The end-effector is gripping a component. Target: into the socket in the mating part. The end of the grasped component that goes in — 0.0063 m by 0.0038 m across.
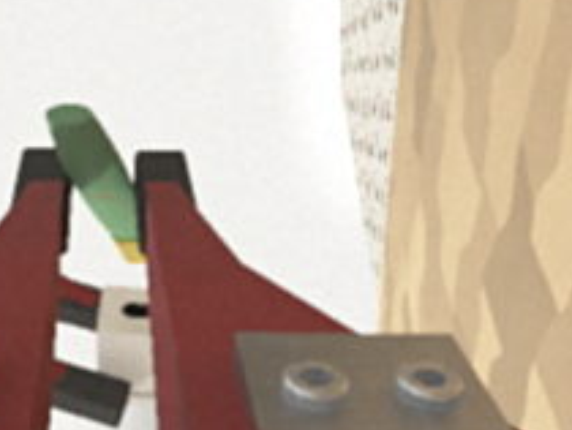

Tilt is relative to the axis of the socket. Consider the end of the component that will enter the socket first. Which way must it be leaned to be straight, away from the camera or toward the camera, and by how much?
Toward the camera, 34°
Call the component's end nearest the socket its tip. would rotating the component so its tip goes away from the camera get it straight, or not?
no
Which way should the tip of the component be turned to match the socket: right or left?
Left
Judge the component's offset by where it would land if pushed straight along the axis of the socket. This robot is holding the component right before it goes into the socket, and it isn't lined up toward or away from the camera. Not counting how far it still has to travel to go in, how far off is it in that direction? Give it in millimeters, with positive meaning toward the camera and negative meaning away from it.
-4.2 mm
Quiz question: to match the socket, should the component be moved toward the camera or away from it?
Toward it
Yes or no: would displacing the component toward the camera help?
Yes
